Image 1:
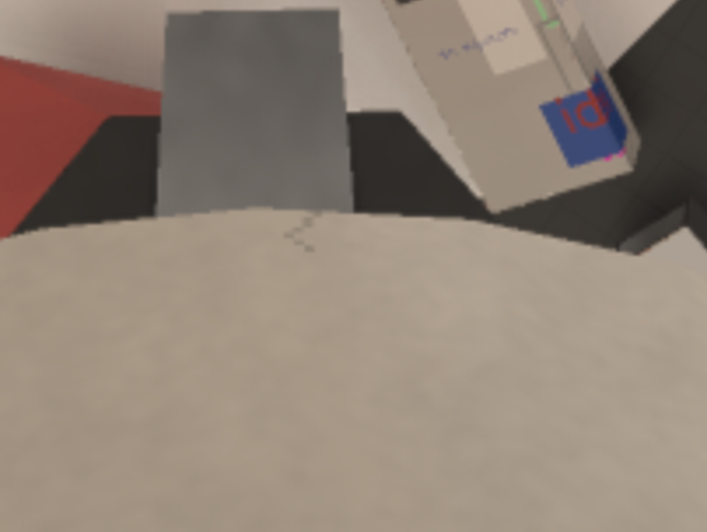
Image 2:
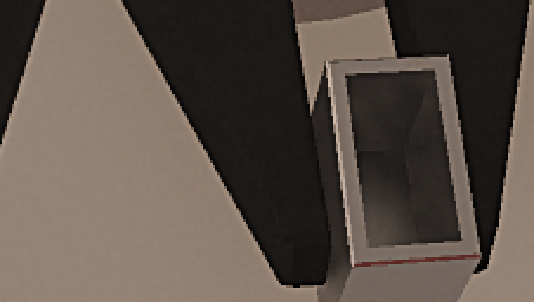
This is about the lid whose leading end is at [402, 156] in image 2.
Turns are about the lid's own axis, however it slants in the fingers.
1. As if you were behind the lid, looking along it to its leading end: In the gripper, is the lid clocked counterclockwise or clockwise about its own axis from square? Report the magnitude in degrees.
0 deg
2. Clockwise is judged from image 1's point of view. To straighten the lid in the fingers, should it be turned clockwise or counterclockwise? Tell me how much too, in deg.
0 deg
